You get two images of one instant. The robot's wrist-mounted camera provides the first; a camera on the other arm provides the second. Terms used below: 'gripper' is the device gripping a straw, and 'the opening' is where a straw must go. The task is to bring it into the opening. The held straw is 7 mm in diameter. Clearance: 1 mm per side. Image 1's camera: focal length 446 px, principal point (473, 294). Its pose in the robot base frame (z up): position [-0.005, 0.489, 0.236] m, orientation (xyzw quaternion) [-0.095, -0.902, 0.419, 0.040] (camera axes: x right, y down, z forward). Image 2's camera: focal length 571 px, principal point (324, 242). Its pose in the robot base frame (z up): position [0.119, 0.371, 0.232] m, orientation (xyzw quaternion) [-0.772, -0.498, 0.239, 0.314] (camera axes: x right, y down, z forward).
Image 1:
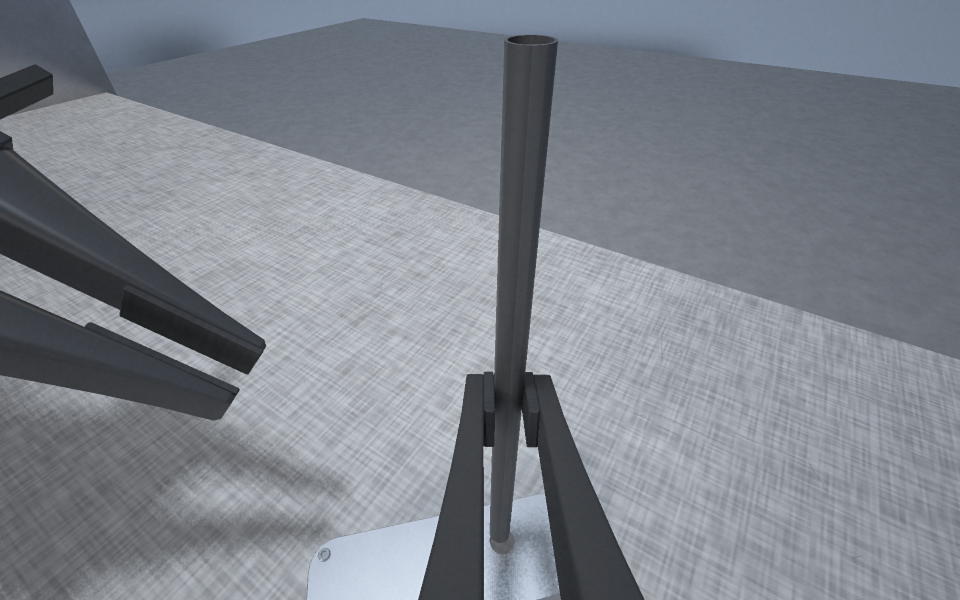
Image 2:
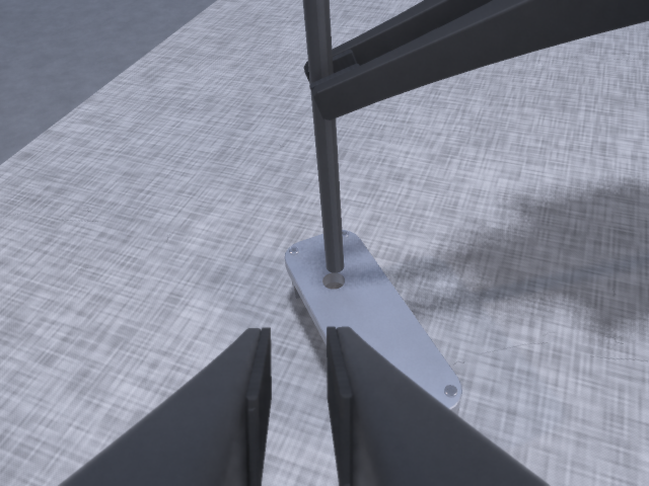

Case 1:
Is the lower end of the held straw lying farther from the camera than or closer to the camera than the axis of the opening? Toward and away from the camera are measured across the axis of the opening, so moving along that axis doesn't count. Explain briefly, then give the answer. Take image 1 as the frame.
Image 1: tip at (499, 532), opening at (502, 540)
Image 2: tip at (335, 266), opening at (333, 280)
Let g be the gap along the axis, d the offset away from image 1's camera, and s the offset to the right in image 1
s ≈ -1.1 mm
In image 1 it looks 2.5 mm out along the axis: 0.36 g + 0.93 d + 0.01 s = 2.5
In image 2 it looks 5.5 mm out along the axis: 0.68 g - 0.02 d + 0.74 s = 5.5
Solving: g = 9.3 mm, d = -0.9 mm
Final answer: closer
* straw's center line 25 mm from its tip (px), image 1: (501, 498)
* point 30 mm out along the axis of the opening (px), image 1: (505, 502)
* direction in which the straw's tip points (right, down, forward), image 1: [0.01, 0.77, 0.64]
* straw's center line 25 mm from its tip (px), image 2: (331, 218)
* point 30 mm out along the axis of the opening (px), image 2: (330, 225)
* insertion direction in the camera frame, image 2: [0.06, 0.72, 0.69]
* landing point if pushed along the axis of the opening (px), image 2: (336, 282)
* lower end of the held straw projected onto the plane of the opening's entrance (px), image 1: (498, 542)
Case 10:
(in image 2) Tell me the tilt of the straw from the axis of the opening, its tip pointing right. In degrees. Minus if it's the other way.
0
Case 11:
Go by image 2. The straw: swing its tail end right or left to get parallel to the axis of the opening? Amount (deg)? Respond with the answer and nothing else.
0 deg
